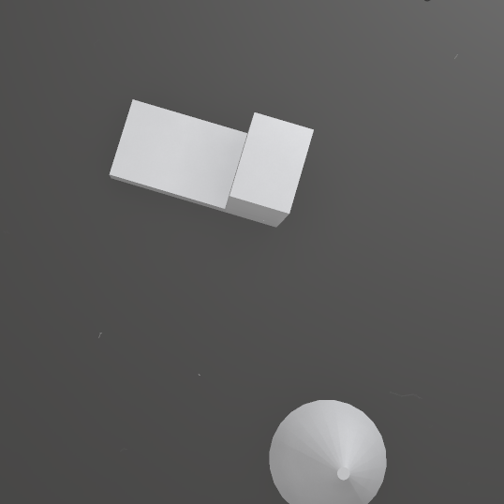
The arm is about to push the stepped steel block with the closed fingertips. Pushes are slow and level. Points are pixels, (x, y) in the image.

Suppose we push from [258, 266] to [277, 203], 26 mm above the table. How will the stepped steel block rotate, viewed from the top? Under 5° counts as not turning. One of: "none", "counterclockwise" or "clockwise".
counterclockwise
